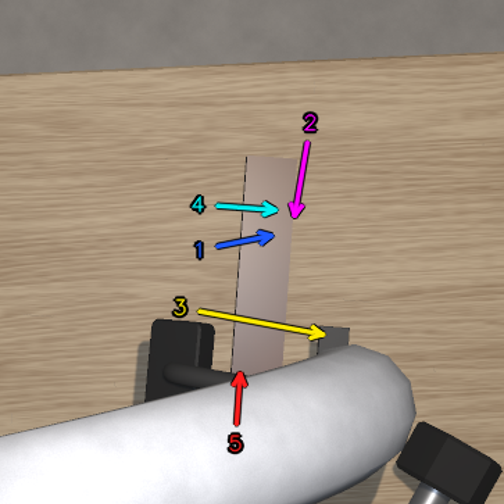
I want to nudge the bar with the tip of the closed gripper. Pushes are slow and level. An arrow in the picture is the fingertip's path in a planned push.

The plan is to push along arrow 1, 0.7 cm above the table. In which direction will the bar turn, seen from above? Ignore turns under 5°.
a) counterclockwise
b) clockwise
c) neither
b
